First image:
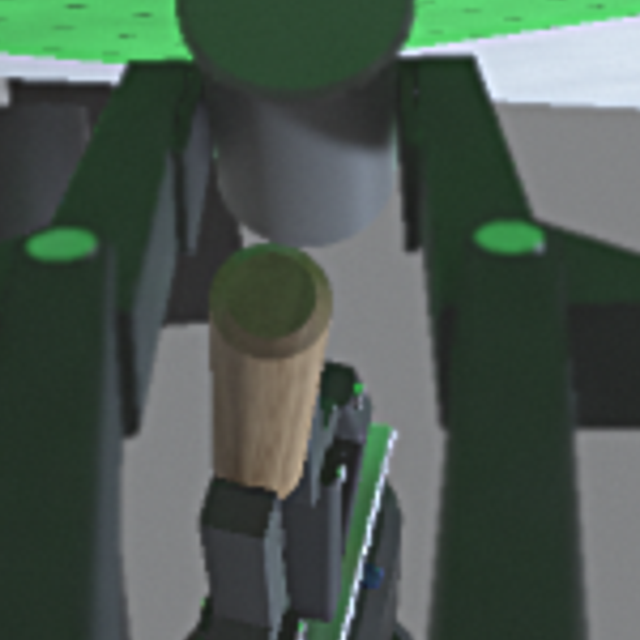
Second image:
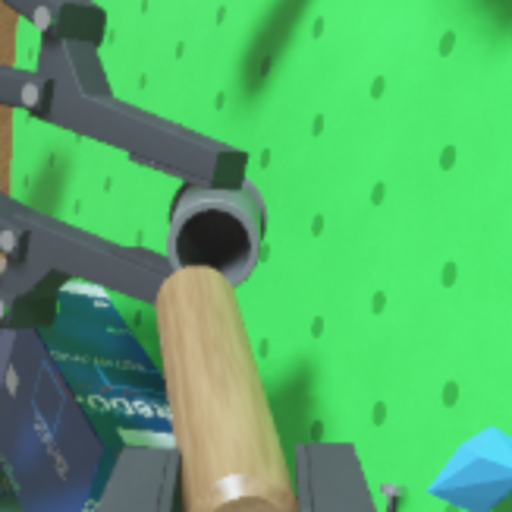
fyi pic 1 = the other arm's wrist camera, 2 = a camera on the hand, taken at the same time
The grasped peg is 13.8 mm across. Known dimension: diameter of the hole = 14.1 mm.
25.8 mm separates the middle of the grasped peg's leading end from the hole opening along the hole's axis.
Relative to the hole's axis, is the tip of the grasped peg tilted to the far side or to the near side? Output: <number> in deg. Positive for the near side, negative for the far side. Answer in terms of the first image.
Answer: +8
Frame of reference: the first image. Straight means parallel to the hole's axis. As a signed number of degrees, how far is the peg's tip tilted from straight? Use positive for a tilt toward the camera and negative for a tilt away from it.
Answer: +8°
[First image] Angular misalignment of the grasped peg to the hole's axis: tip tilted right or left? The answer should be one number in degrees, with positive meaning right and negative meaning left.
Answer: +4
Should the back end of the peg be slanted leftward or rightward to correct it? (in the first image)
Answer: It should be slanted rightward.
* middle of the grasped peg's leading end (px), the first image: (271,295)
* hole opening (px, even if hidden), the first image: (306,170)
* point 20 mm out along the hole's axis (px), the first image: (312,261)
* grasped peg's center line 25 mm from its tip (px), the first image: (266,358)
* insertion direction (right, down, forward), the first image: [-0.01, -0.53, -0.85]
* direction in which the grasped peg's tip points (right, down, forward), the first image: [0.07, -0.41, -0.91]
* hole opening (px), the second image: (213,247)
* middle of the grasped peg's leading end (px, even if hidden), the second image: (195,302)
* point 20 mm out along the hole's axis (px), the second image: (209,269)
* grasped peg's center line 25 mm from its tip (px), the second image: (207,355)
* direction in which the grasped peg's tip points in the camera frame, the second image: [-0.11, -0.46, 0.88]
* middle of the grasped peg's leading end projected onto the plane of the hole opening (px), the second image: (202,269)
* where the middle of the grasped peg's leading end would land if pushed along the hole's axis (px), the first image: (259,181)
